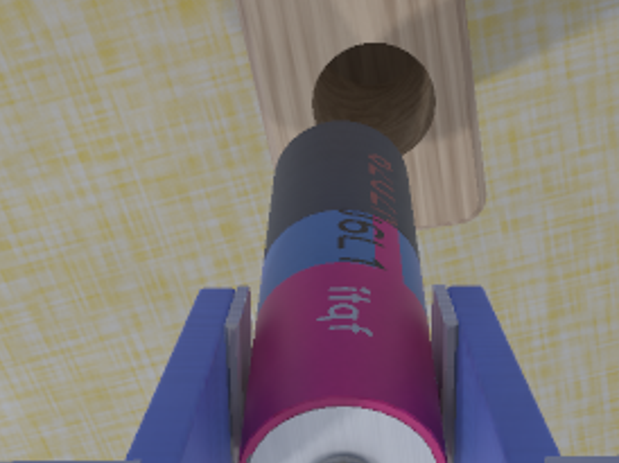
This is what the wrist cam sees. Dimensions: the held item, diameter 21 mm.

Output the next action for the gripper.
Shift the held item 5.6 mm right and 4.0 mm toward the camera. Then guide it straight in.
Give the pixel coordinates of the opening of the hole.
(373, 104)
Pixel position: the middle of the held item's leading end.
(340, 183)
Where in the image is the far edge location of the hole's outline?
(374, 162)
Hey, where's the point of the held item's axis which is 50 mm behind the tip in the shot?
(342, 367)
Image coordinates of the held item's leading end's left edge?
(273, 185)
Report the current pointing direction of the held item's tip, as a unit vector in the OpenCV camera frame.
[0.00, -0.55, 0.83]
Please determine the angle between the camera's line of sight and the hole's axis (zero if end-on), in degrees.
19°
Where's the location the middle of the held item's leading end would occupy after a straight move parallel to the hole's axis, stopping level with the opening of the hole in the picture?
(342, 126)
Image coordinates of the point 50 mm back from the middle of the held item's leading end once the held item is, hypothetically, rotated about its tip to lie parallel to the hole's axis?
(336, 360)
